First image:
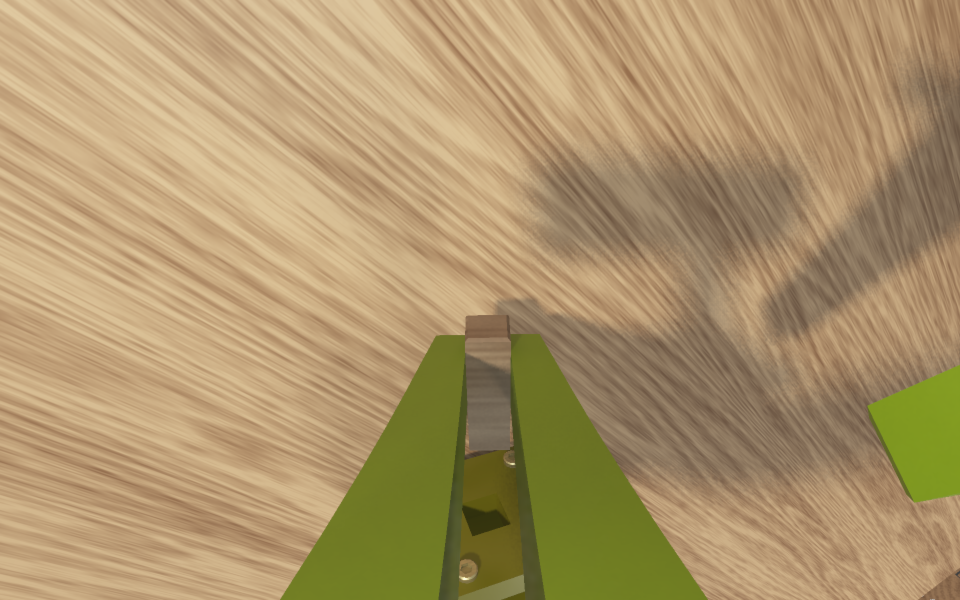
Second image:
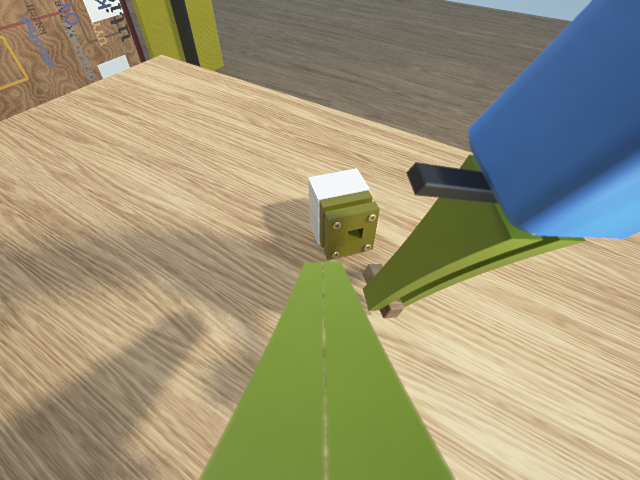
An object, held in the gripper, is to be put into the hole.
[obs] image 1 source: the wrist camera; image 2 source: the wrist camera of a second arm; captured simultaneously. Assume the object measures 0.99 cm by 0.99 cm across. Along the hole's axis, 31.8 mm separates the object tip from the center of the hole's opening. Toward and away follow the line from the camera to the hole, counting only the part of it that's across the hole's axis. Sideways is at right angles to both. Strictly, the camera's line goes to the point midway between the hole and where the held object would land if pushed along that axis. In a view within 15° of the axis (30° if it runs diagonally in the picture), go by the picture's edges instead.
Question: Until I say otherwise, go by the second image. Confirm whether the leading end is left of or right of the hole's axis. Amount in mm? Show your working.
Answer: Leading end at [371, 268], hole at [355, 235]
Gap along the axis ≈ 31.8 mm
Pushed straight in, it lands at [353, 233]
Its miss has a component of 0.5 px left
Scale that way ≈ 1.43 px/mm
Offset = 0.5 / 1.43 = 0.3 mm
=> 0.3 mm left
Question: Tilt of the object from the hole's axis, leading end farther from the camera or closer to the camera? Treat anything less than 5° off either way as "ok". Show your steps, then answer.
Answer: If it were straight, the object would be seen about 58° from end-on
It's seen about 58° from end-on
Its rear end leans 58 - 58 = 0°
=> ok
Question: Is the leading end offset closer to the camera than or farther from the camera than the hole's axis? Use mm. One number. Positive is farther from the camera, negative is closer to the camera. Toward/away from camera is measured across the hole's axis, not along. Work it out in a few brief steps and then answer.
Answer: The second image: leading end at [371, 268], hole at [355, 235]
The first image: leading end at [489, 437], hole at [484, 513]
Let g be the gap along the axis, d the offset away from the second image's camera, and s the offset to the right in the second image
s ≈ -0.4 mm
In the second image it looks 23.7 mm out along the axis: 0.79 g + 0.62 d = 23.7
In the first image it looks 1.6 mm across the axis (right is positive): -0.65 d - 0.76 s = 1.6
Solving: g = 31.6 mm, d = -2.0 mm
=> -2.0
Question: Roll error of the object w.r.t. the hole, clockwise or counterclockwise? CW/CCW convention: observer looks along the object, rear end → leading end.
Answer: clockwise
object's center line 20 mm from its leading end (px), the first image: [488, 376]
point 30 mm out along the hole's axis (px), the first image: [483, 438]
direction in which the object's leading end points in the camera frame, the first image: [0.02, 0.84, 0.54]
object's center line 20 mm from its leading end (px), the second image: [384, 293]
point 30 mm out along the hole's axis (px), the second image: [371, 267]
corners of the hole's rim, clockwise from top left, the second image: [348, 231], [363, 227], [361, 238], [347, 242]
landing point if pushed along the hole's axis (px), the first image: [490, 517]
